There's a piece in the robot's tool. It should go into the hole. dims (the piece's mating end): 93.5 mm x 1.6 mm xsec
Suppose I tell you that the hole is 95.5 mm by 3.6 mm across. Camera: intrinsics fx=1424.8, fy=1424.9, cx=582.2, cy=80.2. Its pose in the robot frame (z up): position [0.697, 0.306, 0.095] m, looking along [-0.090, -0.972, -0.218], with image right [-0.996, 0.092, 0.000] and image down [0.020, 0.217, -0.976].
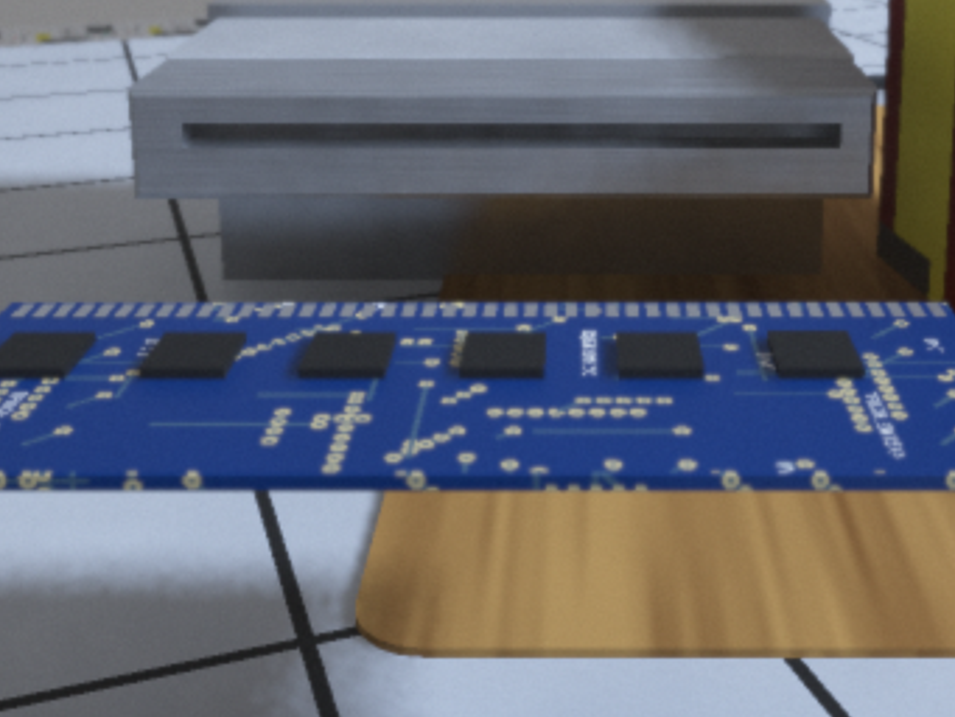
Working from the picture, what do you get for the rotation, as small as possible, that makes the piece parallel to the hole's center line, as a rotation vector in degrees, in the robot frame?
[0, 0, 0]
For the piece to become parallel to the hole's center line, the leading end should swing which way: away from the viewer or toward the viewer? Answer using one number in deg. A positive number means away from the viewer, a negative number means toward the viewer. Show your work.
If it were straight, the piece would be seen about 22° from end-on
It's seen about 22° from end-on
Its back end leans 22 - 22 = 0°
Answer: 0
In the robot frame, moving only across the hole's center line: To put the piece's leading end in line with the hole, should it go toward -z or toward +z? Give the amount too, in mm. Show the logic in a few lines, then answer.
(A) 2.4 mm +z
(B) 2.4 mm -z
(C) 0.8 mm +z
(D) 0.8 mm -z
Move to the right ≈ -0.1 mm, along [-0.98, 0.09, -0.19]
Move away from the viewer ≈ -0.8 mm, along [0.19, -0.02, -0.98]
z: -0.1 × -0.19 + -0.8 × -0.98 = 0.8 mm
Answer: C
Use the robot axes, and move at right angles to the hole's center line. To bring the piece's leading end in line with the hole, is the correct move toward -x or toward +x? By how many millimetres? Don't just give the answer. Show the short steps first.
Move to the right ≈ -0.1 mm, along [-0.98, 0.09, -0.19]
Move away from the viewer ≈ -0.8 mm, along [0.19, -0.02, -0.98]
x: -0.1 × -0.98 + -0.8 × 0.19 = -0.1 mm
Answer: -x, 0.1 mm
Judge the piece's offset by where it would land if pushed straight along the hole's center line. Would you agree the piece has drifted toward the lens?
No
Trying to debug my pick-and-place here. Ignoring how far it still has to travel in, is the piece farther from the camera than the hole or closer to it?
Farther
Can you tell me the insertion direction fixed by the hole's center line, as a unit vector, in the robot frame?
[-0.09, -1.00, 0.00]
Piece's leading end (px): (479, 309)
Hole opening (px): (511, 135)
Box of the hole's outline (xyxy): [184, 123, 838, 147]
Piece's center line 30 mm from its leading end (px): (452, 449)
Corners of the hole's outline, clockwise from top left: (184, 123), (838, 123), (837, 147), (186, 147)
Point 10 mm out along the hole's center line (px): (508, 154)
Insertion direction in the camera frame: [0.00, -0.22, 0.98]
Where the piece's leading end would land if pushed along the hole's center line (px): (511, 140)
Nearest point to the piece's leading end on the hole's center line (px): (479, 302)
